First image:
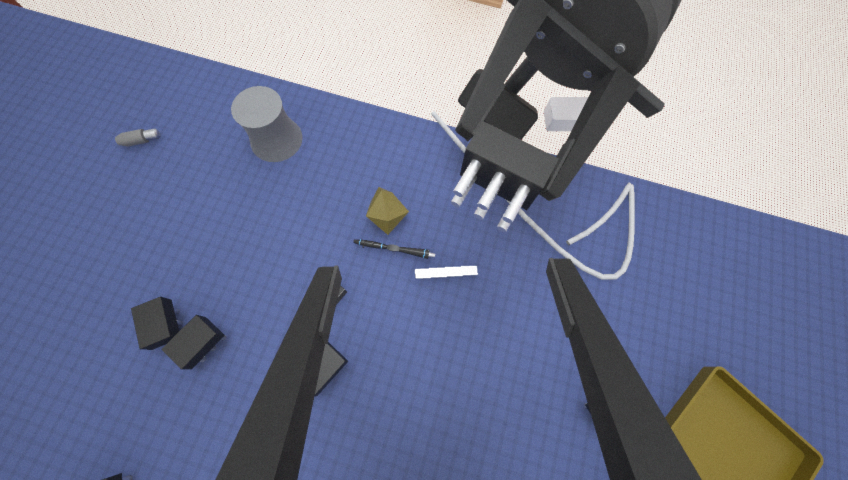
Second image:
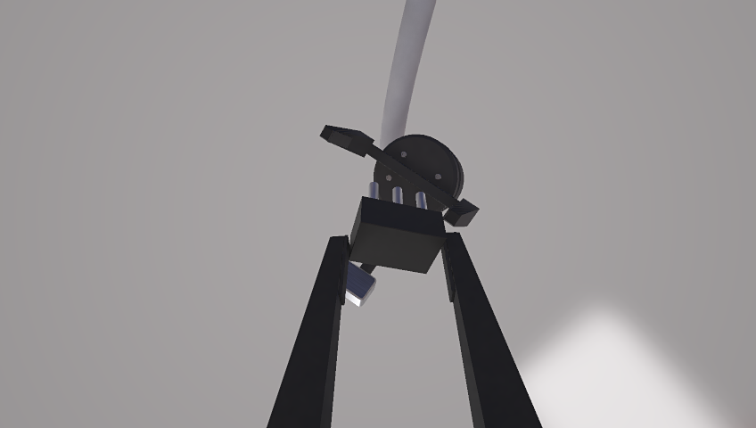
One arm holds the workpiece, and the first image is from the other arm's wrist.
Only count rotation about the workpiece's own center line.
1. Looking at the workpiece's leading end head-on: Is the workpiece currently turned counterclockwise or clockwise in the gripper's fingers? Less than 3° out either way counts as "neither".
counterclockwise
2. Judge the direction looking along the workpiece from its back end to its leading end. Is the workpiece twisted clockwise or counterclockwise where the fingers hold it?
clockwise
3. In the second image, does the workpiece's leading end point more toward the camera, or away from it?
away
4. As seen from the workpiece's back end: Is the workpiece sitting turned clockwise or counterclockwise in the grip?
clockwise
